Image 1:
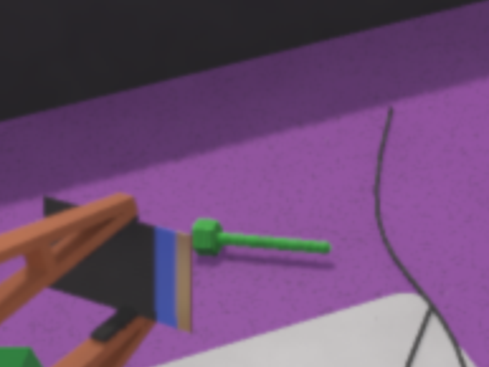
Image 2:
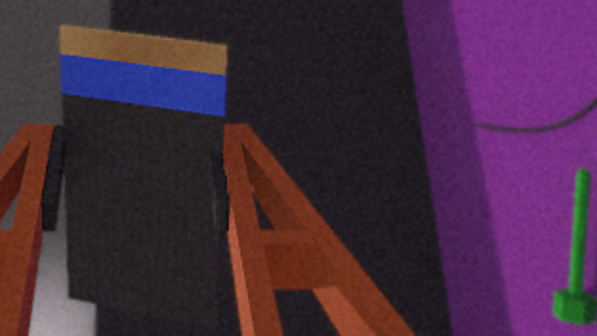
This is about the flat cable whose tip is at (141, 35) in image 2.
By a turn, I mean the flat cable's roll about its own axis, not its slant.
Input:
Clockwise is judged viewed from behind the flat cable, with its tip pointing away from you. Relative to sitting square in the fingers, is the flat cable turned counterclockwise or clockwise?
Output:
Counterclockwise

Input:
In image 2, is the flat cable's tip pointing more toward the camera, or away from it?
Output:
Toward

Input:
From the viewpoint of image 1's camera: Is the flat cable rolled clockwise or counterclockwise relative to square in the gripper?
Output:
Clockwise
